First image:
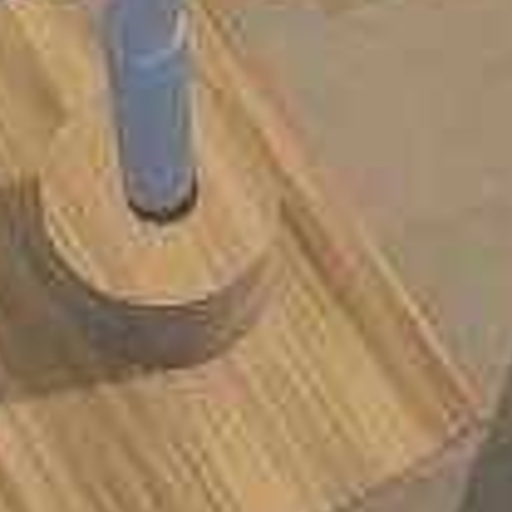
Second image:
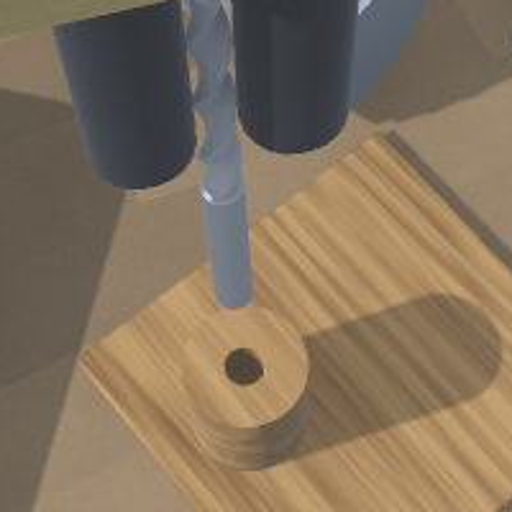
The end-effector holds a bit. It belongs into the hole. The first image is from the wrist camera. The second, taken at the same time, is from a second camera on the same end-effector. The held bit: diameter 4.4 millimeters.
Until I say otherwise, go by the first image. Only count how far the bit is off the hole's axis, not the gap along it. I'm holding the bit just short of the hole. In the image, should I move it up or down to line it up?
up

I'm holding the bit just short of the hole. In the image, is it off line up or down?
down

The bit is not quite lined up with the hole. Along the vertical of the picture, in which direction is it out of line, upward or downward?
Downward
